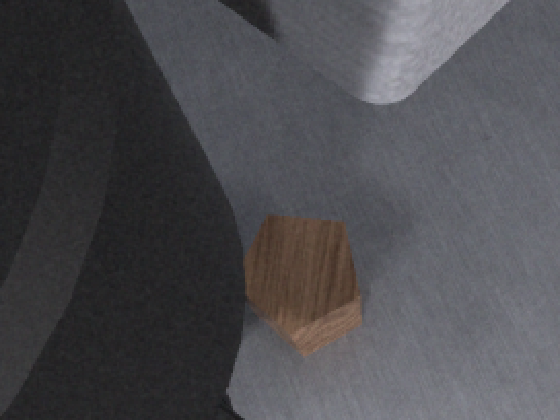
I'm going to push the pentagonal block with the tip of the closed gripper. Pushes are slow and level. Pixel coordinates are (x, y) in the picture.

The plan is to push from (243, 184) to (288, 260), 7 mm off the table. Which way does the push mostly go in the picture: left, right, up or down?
down

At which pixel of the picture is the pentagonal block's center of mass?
(305, 287)

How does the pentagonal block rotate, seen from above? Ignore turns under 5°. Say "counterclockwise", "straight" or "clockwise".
straight
